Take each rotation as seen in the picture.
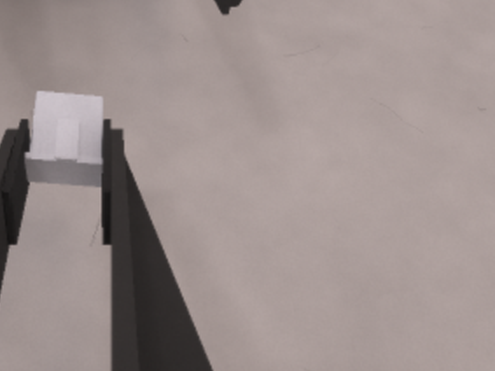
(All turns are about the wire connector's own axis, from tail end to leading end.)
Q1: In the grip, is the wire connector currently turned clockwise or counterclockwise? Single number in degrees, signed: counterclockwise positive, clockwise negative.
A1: -7
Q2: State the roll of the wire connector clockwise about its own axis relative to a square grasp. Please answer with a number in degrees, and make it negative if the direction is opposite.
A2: +7
